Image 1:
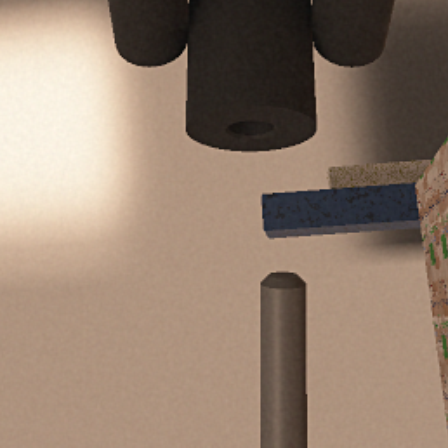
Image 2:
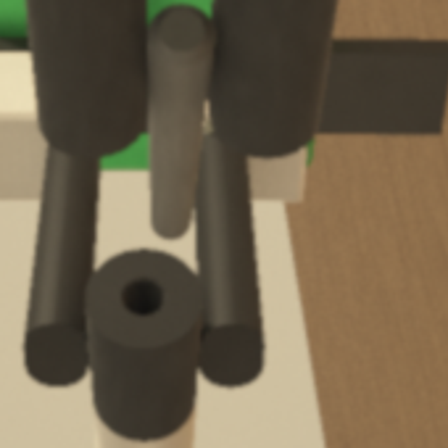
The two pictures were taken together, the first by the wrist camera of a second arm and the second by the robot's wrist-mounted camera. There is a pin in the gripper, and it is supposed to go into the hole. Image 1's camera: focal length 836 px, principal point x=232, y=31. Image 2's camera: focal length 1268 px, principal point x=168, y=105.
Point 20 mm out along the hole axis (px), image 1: x=253, y=290
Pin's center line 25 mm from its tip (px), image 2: x=173, y=175
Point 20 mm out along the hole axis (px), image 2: x=143, y=213
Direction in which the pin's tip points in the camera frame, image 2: [-0.01, 0.30, 0.95]
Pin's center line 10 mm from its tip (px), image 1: x=283, y=361
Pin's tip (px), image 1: x=283, y=275
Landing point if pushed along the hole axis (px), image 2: x=168, y=296
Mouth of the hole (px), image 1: x=251, y=130
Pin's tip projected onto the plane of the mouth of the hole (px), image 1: x=279, y=129
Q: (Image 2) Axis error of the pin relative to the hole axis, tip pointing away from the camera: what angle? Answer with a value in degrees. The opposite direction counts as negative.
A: 23.8
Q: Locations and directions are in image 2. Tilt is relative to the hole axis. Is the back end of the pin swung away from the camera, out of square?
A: No
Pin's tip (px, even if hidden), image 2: x=170, y=221
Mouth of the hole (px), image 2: x=144, y=296
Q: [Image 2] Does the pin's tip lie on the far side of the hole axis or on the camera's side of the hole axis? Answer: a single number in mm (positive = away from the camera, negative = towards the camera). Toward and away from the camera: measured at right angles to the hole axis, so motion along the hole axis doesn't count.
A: 0.1
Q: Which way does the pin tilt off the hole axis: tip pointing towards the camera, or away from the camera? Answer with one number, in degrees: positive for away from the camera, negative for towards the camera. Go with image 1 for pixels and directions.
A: -23.8
